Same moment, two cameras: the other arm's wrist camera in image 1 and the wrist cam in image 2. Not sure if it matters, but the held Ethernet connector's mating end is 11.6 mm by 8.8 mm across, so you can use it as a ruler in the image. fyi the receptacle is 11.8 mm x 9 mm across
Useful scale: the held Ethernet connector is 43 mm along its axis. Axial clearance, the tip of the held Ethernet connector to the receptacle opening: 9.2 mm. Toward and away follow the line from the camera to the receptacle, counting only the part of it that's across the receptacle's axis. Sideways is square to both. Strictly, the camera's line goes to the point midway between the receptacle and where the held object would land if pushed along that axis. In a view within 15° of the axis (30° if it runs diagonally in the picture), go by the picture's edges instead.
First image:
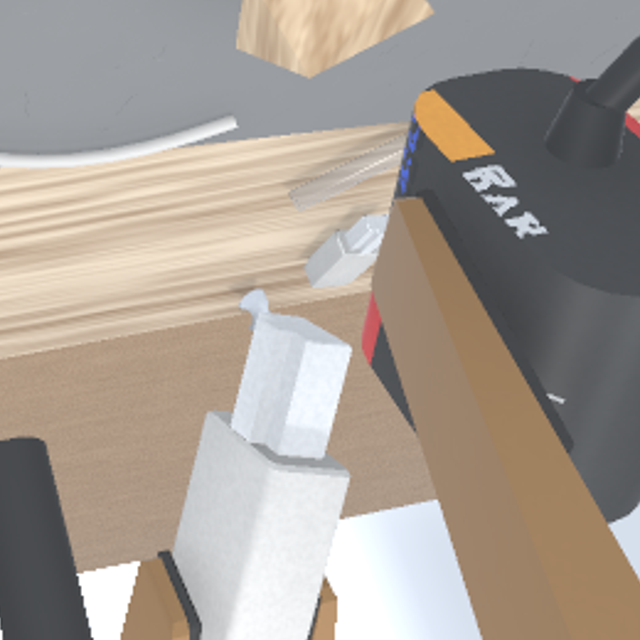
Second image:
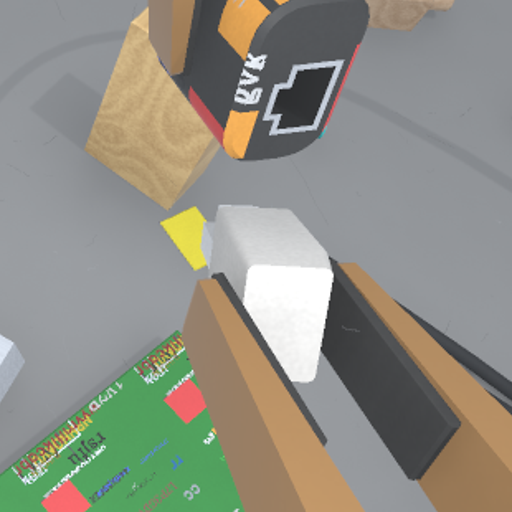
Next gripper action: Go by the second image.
Tilt the held Ethernet connector's rear end 33 degrees to the far side, pivoting on its tip. Shift the held Ethernet connector 22.8 mm right and 9.2 mm to the near side. Then guide it straight in.
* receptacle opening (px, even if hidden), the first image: (498, 388)
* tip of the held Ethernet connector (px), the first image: (304, 328)
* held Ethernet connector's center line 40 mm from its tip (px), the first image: (231, 616)
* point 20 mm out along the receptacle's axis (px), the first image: (460, 500)
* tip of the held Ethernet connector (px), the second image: (233, 235)
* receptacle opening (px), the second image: (305, 98)
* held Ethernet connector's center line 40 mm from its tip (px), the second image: (276, 315)
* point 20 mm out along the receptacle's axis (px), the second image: (369, 167)
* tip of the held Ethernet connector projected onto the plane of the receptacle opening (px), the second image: (212, 204)
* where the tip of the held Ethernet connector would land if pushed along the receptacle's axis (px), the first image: (314, 274)

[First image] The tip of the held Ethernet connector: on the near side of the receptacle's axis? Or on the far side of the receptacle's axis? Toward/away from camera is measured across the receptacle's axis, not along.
far side

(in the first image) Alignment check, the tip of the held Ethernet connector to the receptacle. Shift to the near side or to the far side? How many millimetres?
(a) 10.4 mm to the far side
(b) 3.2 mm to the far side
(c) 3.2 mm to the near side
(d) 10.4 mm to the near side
d
